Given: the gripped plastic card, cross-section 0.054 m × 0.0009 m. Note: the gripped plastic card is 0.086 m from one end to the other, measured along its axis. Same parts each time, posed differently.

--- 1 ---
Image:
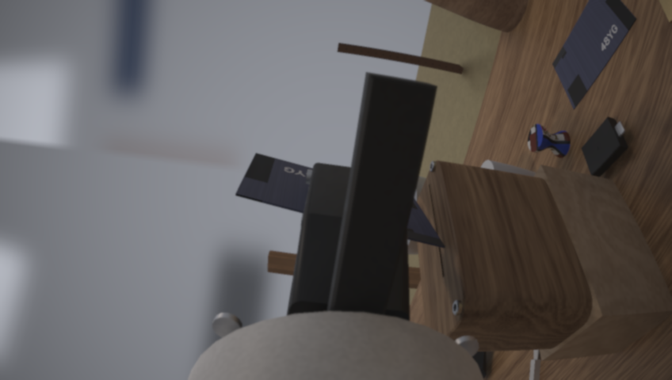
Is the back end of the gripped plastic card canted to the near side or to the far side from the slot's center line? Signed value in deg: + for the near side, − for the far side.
+7
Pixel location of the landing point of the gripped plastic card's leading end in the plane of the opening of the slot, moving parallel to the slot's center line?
(431, 219)
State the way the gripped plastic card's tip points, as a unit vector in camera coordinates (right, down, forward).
[0.95, 0.26, 0.17]

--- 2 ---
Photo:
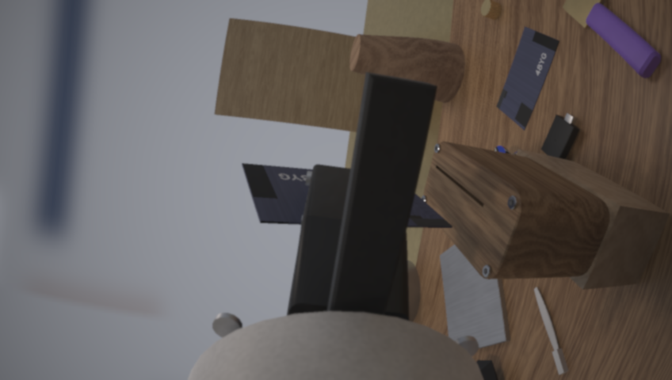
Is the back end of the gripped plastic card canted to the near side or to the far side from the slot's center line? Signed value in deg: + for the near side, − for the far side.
+12
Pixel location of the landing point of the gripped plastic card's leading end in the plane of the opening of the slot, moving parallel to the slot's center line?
(451, 203)
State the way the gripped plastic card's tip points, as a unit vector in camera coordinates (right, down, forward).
[0.91, 0.07, 0.40]

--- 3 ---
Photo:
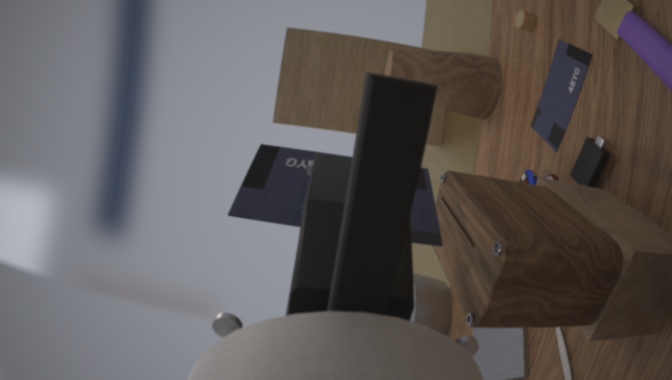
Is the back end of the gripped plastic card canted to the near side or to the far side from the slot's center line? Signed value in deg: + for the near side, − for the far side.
-2
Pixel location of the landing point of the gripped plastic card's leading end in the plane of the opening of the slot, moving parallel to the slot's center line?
(461, 206)
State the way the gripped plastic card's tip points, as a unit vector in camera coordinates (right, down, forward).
[0.99, 0.14, 0.01]

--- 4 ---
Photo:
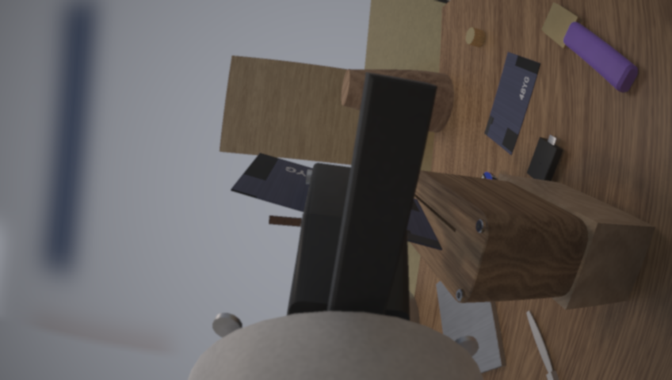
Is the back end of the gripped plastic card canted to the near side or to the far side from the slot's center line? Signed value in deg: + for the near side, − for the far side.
-5
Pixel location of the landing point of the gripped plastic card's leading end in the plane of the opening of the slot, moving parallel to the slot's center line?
(448, 222)
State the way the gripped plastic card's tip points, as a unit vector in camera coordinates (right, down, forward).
[0.96, 0.28, 0.09]

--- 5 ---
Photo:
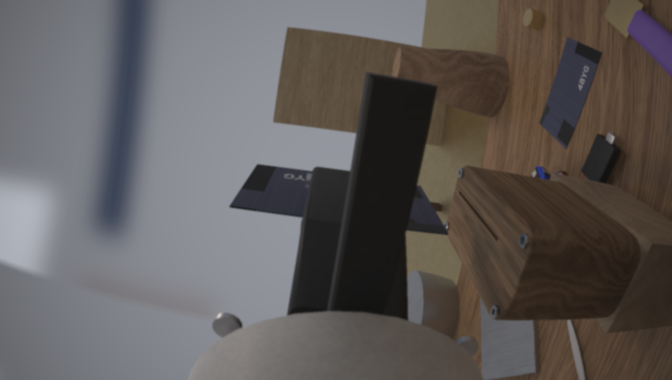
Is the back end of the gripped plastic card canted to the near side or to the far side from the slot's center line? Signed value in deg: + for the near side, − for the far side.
0
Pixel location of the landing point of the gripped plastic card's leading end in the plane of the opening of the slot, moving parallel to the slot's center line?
(476, 212)
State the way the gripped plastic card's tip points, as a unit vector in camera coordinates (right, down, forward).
[0.99, 0.13, 0.05]

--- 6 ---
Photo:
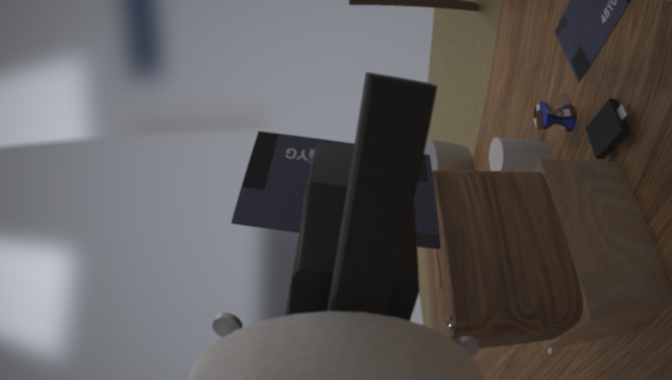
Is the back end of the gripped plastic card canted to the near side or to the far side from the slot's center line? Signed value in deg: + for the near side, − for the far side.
+6
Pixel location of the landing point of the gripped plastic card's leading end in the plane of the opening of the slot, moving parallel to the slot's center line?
(441, 197)
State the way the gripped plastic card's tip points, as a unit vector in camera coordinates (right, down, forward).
[0.99, 0.13, 0.05]

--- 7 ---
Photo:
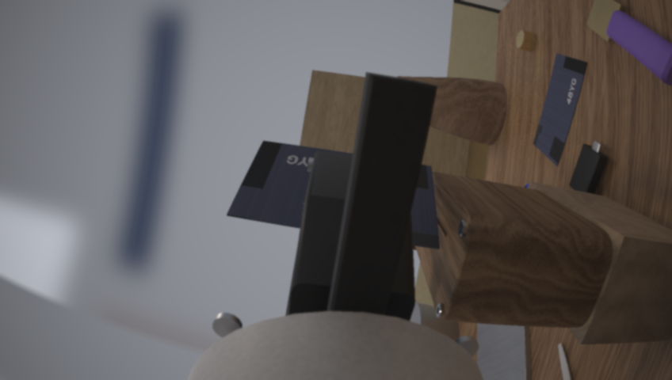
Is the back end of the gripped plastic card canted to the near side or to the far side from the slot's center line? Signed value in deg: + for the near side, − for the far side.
0
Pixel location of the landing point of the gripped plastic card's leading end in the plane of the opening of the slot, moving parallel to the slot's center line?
(438, 203)
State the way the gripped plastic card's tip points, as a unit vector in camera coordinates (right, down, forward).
[0.99, 0.15, -0.04]

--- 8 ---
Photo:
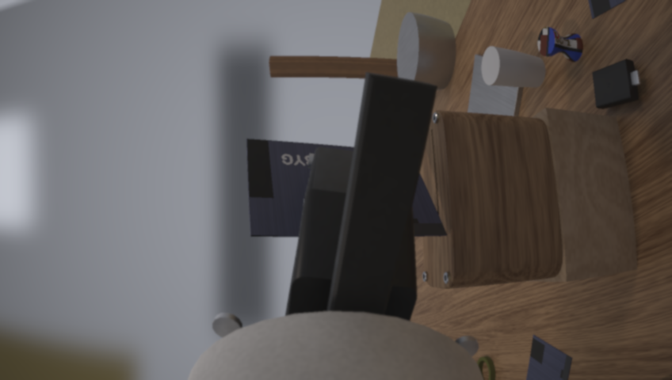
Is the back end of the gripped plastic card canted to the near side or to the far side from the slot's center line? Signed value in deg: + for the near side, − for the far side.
+15
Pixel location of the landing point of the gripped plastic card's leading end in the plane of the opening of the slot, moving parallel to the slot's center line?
(436, 190)
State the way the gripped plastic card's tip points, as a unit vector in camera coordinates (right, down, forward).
[0.94, 0.04, 0.33]
